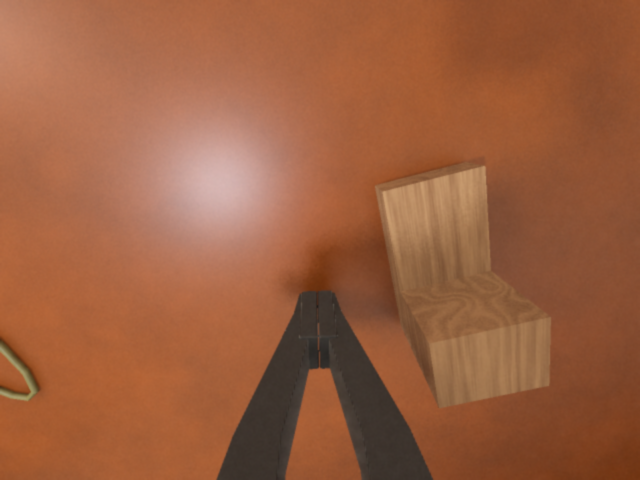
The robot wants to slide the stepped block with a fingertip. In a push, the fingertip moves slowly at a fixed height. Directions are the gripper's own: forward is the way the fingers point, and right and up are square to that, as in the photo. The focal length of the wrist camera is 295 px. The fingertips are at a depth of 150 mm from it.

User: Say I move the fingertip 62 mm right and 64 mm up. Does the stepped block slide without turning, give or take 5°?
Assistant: No

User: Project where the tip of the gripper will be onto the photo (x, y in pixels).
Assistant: [455, 173]

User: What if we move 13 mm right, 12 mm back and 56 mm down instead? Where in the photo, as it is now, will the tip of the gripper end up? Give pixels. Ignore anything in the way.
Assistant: [345, 404]
